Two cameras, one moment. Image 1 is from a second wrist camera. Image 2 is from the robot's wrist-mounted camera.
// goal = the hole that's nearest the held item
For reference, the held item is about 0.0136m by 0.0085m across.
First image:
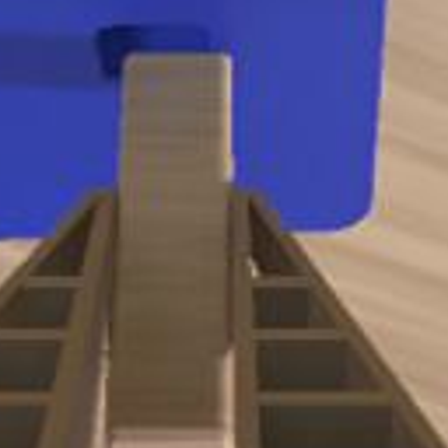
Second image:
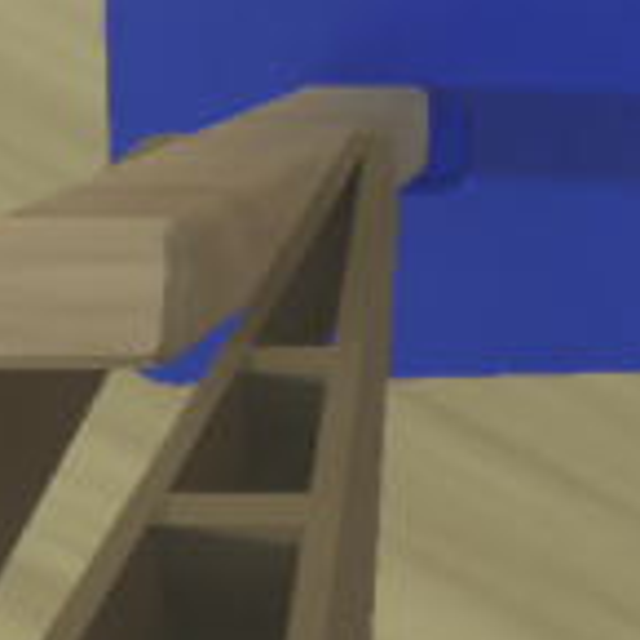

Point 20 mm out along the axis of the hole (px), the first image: (146, 161)
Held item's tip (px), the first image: (178, 69)
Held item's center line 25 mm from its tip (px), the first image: (174, 230)
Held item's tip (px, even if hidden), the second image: (363, 128)
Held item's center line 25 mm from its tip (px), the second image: (261, 186)
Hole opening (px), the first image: (151, 53)
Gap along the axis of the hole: 0.7 mm
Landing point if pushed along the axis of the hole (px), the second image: (365, 126)
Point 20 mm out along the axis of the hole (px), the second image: (325, 233)
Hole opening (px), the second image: (399, 147)
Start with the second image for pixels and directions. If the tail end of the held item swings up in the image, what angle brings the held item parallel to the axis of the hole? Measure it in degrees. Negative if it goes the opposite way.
-9
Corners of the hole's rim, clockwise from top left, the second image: (330, 106), (466, 101), (468, 188), (332, 192)
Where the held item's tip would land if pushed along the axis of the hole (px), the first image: (179, 66)
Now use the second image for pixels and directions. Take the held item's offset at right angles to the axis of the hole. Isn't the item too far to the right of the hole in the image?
No
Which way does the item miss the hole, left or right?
left
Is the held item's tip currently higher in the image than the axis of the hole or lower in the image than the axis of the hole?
Higher
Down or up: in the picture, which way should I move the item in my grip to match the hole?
down
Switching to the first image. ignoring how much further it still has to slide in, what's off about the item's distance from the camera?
it's too far
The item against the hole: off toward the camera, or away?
away
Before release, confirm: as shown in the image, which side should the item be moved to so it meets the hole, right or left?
Left
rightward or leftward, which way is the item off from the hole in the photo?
rightward
